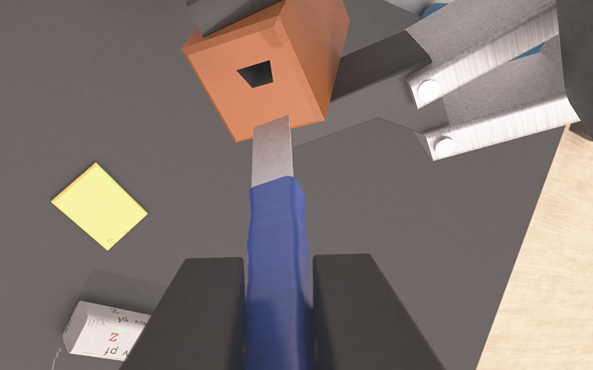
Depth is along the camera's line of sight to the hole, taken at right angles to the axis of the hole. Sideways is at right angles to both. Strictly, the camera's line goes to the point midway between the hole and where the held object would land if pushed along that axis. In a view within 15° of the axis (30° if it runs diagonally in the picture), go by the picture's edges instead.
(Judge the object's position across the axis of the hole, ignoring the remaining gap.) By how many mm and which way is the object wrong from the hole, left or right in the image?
6.4 mm right
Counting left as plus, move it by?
6.4 mm
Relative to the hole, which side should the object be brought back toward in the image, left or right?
Left
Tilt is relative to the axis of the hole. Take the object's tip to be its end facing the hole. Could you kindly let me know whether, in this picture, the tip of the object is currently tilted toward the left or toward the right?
The tip is tilted toward the left.
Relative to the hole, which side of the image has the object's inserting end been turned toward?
Left
